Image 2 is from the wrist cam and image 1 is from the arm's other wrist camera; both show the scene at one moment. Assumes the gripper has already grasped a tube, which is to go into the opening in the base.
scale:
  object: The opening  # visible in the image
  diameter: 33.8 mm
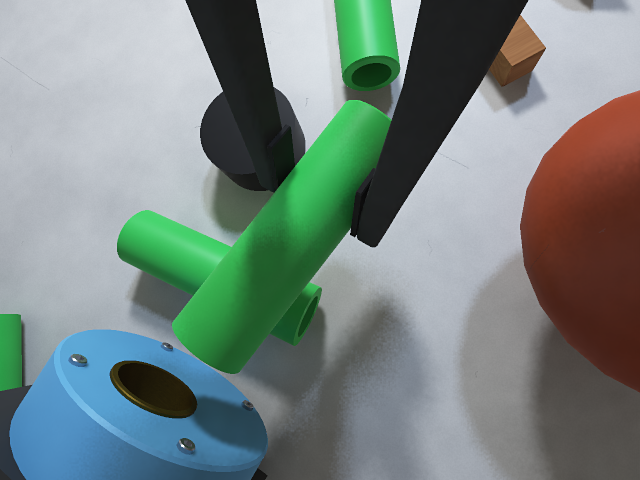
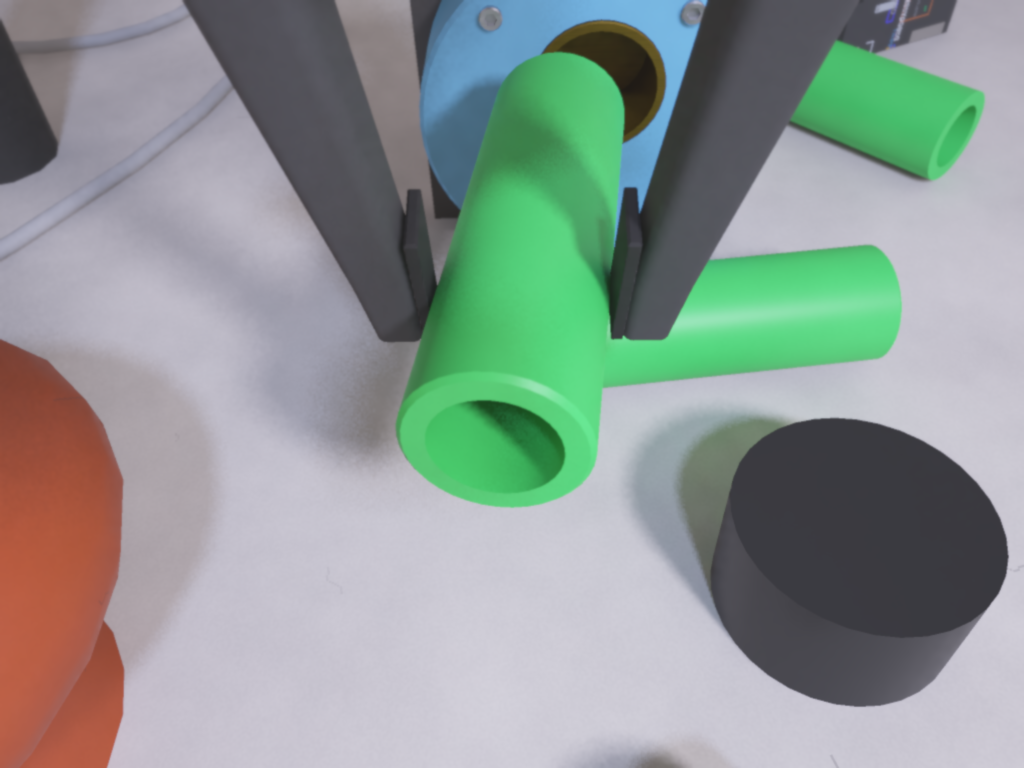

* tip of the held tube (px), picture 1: (207, 345)
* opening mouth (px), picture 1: (156, 385)
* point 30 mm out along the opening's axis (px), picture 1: (194, 323)
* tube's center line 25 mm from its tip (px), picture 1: (246, 296)
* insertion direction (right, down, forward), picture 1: [-0.51, 0.86, -0.08]
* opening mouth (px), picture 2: (598, 89)
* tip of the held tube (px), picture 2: (558, 116)
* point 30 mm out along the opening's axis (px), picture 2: (606, 143)
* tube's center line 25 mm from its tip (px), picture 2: (548, 167)
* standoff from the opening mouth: 27.9 mm
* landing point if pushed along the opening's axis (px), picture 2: (555, 67)
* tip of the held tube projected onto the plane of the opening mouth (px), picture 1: (170, 406)
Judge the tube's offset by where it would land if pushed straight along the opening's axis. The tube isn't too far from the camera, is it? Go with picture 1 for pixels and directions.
No, it isn't.
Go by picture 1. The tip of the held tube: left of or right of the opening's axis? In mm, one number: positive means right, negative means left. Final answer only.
9.2
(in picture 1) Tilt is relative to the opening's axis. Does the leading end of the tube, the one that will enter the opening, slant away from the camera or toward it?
away
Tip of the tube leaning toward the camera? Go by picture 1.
No
